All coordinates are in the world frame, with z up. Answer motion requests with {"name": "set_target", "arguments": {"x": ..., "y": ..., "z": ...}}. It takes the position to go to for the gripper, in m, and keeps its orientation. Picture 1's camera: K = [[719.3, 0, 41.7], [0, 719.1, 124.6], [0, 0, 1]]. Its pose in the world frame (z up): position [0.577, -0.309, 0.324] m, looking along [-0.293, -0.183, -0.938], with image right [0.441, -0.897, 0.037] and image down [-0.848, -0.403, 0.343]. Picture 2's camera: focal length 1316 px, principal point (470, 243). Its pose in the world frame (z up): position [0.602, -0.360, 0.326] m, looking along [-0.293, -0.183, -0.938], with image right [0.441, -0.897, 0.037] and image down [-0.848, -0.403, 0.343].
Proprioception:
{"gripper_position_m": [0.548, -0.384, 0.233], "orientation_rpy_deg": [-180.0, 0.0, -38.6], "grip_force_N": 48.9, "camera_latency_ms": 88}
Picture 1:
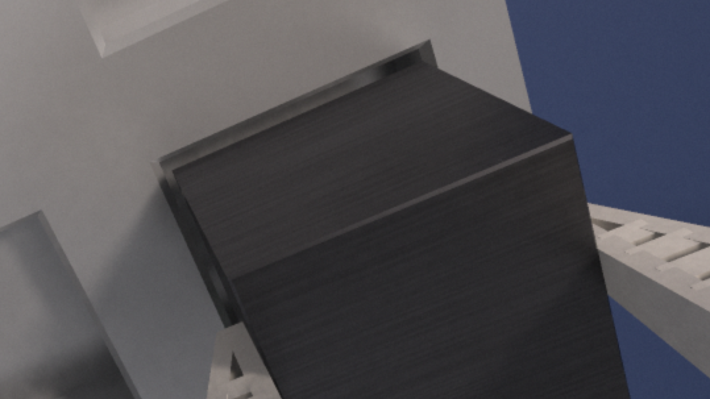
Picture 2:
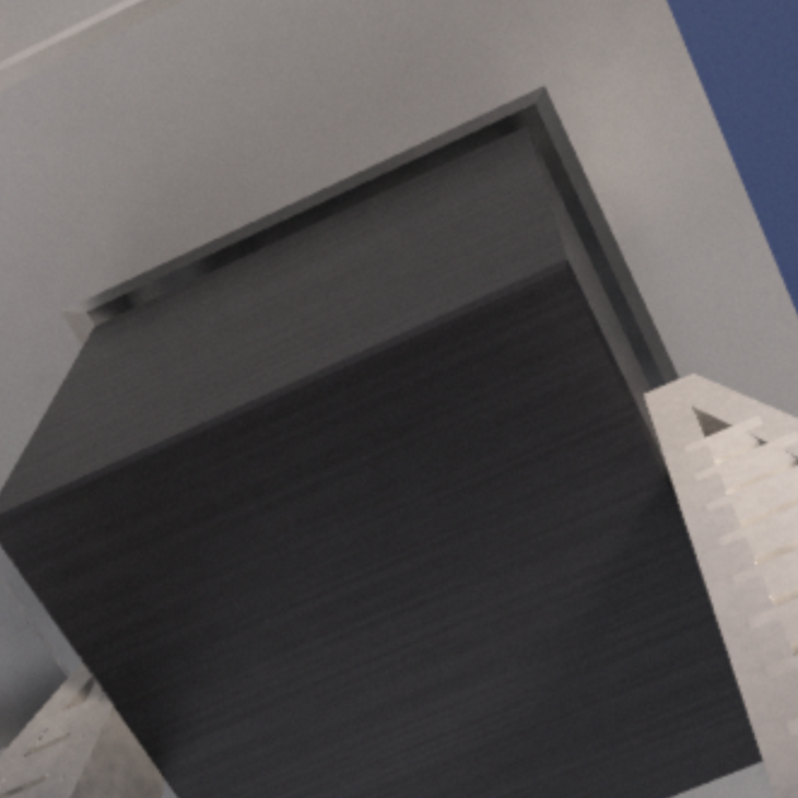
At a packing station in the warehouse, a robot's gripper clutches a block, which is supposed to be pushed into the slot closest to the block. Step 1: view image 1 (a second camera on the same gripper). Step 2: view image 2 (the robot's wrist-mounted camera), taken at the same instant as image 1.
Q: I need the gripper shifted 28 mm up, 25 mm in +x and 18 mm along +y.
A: {"name": "set_target", "arguments": {"x": 0.573, "y": -0.366, "z": 0.261}}

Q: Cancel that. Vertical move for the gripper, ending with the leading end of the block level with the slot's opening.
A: {"name": "set_target", "arguments": {"x": 0.548, "y": -0.384, "z": 0.232}}
